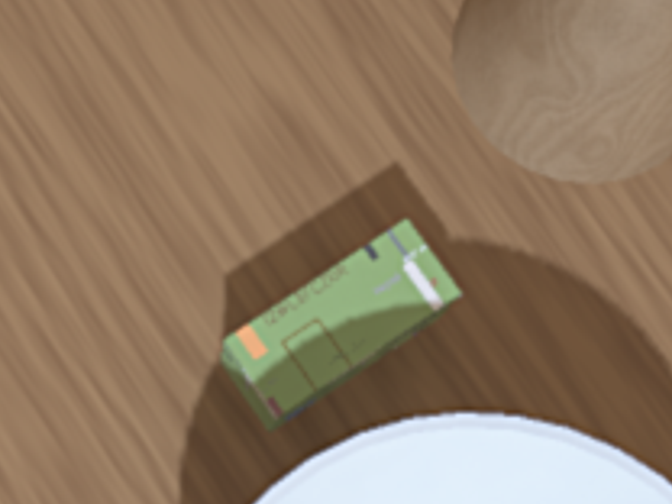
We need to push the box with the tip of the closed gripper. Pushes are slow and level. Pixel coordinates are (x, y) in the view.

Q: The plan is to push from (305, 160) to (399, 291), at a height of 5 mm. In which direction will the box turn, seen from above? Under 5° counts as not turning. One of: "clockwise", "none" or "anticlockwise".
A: clockwise
